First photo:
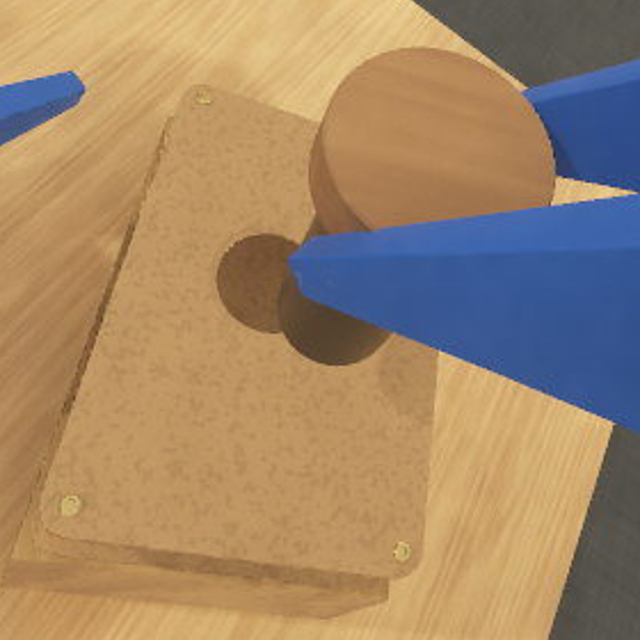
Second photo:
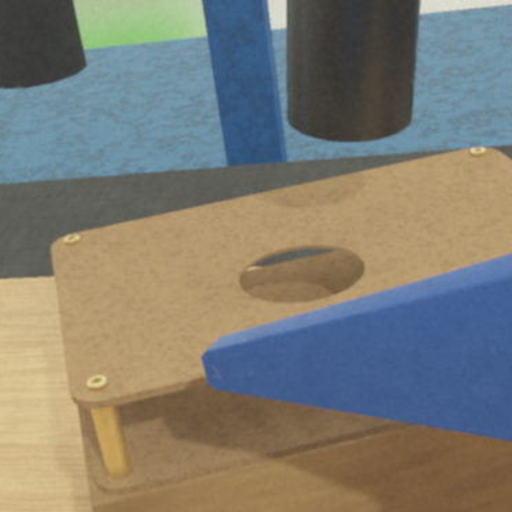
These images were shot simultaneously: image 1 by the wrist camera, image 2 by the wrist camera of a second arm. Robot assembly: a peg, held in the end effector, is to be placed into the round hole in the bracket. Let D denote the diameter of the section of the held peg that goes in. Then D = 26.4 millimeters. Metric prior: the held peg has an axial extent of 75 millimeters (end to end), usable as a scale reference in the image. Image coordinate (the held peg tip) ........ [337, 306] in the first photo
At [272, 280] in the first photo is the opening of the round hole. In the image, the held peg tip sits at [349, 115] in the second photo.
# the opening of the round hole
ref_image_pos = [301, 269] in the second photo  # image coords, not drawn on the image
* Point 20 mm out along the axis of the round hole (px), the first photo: [297, 246]
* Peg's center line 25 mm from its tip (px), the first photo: [364, 266]
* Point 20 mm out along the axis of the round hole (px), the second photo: [290, 181]
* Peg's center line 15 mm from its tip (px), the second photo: [351, 44]
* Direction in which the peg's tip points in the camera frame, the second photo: [0.03, 0.78, 0.63]
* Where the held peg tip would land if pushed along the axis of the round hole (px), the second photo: [359, 236]
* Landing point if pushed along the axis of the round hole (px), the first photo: [298, 349]
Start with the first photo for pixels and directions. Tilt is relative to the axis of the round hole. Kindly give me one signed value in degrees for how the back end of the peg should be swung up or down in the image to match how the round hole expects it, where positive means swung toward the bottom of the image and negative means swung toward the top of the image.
-5°
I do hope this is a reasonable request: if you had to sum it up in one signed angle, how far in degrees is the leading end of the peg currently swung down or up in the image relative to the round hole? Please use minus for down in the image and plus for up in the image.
+5°
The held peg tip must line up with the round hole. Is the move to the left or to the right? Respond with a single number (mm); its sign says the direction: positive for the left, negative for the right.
9.3
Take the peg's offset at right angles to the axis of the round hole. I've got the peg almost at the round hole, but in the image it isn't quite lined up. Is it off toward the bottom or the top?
bottom
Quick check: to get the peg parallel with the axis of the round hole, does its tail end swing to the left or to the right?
Right
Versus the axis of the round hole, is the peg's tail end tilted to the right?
No
